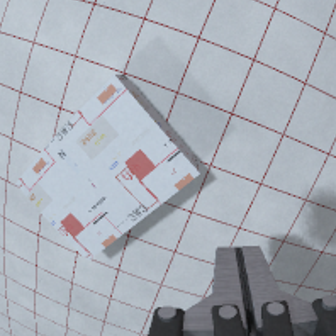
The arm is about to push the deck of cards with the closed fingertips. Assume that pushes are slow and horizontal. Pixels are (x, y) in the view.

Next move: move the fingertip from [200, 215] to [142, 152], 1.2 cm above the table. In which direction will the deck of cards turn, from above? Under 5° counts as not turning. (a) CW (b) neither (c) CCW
c
